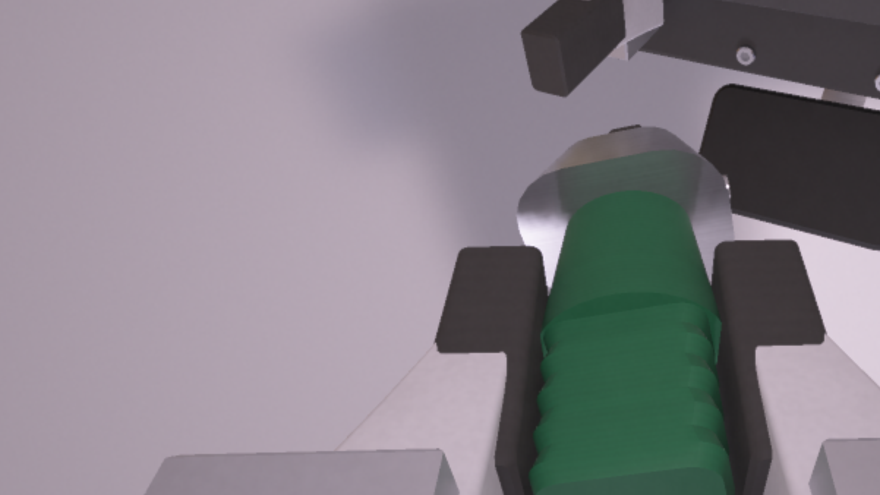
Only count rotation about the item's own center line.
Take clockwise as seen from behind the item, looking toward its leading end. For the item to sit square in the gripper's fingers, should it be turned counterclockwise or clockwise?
clockwise

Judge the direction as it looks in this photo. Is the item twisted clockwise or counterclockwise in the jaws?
counterclockwise

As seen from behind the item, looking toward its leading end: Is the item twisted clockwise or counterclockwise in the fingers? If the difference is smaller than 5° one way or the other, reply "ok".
counterclockwise
